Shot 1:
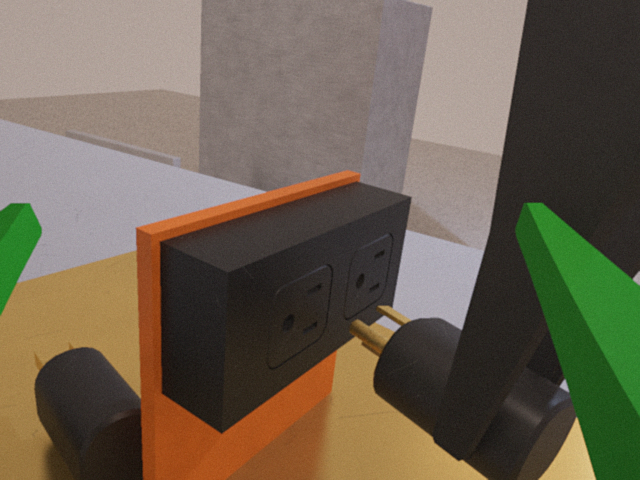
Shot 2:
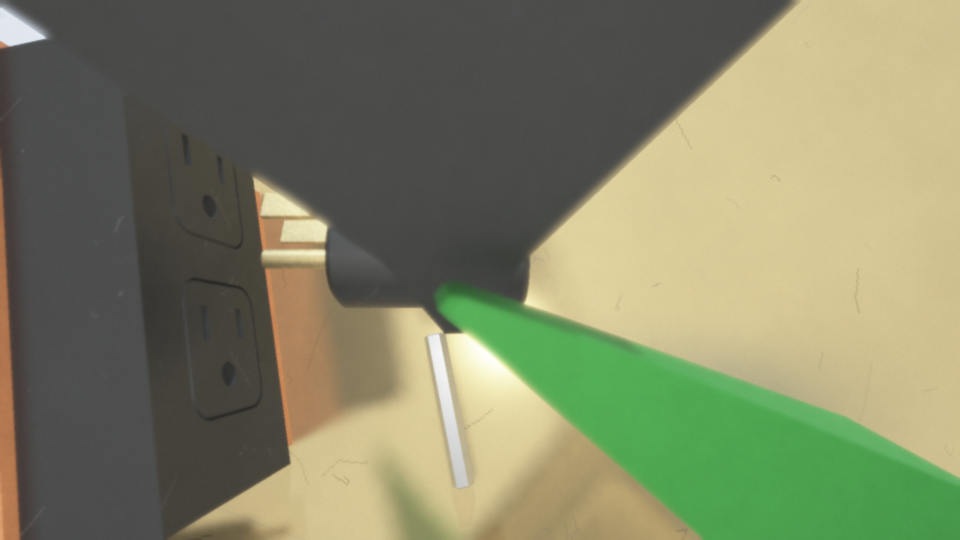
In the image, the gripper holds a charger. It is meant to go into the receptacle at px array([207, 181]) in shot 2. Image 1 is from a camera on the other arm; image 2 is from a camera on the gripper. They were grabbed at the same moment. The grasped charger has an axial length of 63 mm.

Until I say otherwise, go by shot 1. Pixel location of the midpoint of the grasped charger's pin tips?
(364, 325)

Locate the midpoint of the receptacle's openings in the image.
(369, 275)

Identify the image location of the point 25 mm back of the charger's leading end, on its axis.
(427, 366)

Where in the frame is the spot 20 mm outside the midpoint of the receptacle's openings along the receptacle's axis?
(422, 296)

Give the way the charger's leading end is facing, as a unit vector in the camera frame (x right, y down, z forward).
[-0.67, -0.39, 0.63]

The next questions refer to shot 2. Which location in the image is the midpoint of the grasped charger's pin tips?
(268, 237)

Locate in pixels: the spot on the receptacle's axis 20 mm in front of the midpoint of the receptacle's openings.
(292, 164)

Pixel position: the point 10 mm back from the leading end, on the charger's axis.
(309, 237)

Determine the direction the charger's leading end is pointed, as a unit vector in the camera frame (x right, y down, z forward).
[-1.00, 0.00, 0.00]

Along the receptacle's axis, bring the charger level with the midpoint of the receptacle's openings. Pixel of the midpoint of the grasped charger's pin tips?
(239, 243)

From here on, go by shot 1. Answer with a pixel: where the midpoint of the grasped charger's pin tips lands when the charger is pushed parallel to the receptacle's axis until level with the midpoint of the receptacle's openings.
(345, 316)

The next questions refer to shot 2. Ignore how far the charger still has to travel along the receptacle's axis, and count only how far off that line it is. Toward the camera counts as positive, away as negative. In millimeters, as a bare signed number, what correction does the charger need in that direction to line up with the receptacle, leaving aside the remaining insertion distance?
5.6

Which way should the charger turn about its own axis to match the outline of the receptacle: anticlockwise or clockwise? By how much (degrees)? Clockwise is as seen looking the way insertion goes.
17.0 degrees anticlockwise

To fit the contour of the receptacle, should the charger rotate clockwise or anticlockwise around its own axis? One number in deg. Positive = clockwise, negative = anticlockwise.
-17.0

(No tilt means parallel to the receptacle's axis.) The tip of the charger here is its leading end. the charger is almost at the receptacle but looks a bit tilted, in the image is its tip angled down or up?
its tip is angled up.

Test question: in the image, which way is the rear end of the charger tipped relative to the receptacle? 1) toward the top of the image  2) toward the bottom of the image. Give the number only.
2

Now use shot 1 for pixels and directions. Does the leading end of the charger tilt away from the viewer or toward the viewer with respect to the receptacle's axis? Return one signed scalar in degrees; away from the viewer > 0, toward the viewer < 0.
8.1

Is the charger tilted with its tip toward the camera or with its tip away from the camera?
It's tilted 8.1° with its tip away from the camera.
